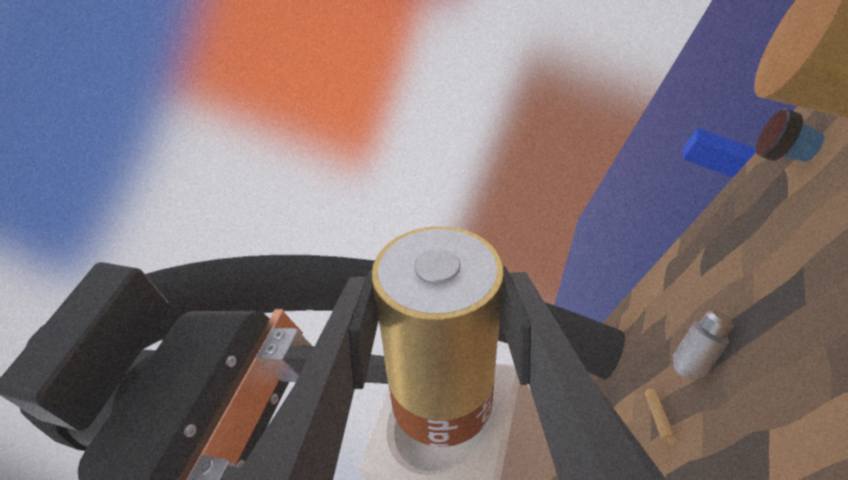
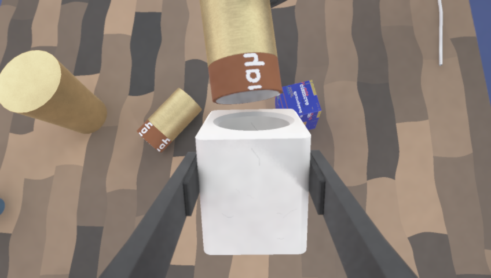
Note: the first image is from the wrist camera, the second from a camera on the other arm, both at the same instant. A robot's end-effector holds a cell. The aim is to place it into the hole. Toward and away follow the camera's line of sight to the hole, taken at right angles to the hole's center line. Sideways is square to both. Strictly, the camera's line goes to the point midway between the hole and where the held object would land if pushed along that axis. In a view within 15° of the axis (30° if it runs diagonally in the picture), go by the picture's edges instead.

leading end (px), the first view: (441, 399)
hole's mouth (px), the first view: (436, 419)
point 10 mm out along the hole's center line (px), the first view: (424, 404)
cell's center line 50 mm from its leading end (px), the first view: (438, 297)
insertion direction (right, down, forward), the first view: [0.39, 0.68, 0.62]
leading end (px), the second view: (247, 97)
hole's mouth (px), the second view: (253, 120)
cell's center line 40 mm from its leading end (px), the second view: (236, 14)
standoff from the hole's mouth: 9 mm
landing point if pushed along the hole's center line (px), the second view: (247, 117)
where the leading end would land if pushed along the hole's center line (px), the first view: (452, 413)

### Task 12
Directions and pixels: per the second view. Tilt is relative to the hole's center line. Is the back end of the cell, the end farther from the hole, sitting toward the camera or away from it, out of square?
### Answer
Away from it

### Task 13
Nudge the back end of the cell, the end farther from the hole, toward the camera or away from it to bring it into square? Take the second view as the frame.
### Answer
Toward the camera

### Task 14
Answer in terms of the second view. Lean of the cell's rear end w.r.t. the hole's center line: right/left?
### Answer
left

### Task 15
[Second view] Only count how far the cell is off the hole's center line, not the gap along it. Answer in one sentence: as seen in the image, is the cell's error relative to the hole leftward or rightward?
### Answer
Its error is leftward.

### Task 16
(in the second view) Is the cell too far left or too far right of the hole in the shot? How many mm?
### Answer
Left, 3 mm

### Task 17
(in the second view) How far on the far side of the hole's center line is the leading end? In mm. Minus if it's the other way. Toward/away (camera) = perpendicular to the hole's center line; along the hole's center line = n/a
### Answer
+5
